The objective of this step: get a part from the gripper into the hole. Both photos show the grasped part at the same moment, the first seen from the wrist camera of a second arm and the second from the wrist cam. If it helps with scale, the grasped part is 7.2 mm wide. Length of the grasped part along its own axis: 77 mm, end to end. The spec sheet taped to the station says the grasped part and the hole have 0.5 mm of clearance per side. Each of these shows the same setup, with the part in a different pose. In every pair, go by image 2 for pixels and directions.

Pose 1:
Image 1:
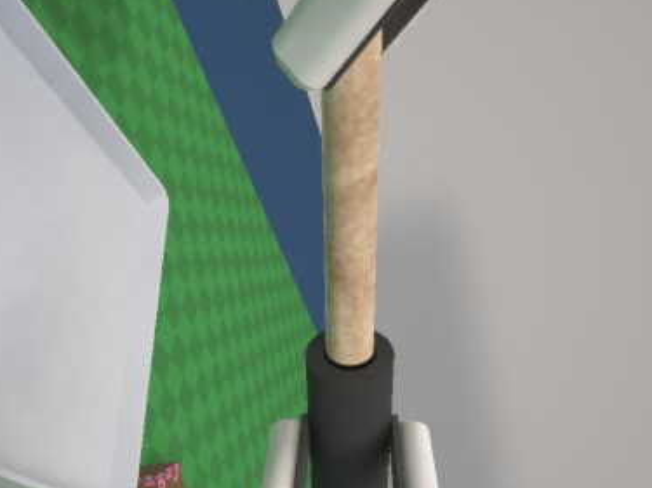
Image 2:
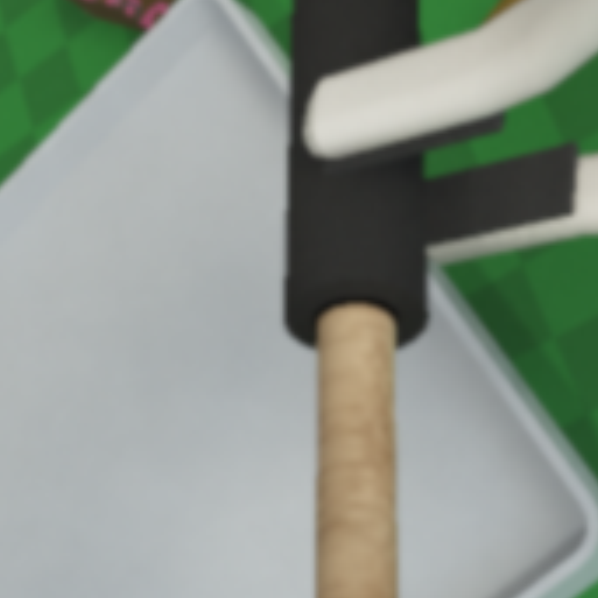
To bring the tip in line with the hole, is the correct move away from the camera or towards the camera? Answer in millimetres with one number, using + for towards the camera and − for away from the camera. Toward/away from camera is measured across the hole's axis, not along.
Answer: 0.0
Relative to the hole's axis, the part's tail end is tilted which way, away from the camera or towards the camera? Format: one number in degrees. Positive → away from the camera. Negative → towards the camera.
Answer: 0
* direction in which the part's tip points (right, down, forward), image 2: [0.03, -0.89, 0.45]

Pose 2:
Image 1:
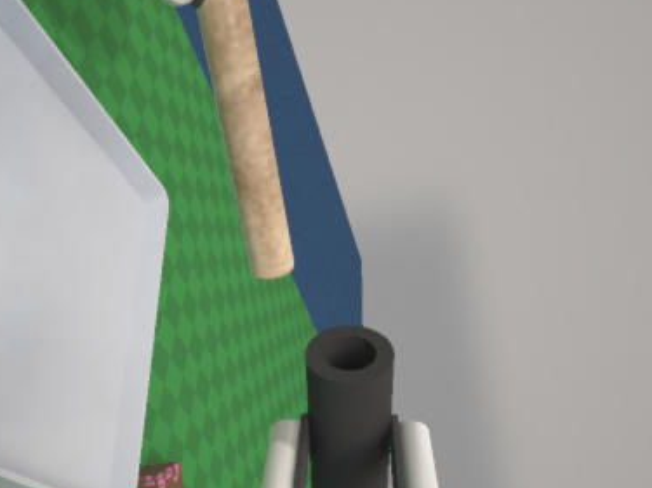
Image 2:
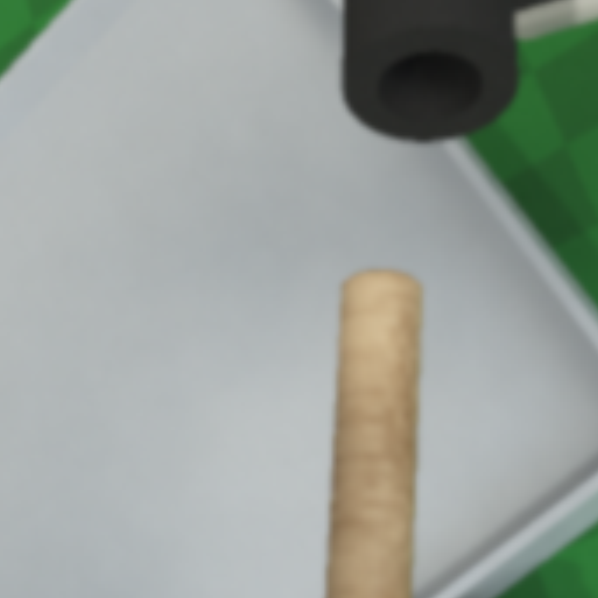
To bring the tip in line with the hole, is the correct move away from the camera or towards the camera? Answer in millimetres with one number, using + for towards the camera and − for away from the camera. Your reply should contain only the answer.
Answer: 16.9
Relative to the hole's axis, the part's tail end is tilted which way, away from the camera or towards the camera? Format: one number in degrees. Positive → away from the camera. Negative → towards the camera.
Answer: 10
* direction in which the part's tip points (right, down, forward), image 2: [0.07, -0.96, 0.25]
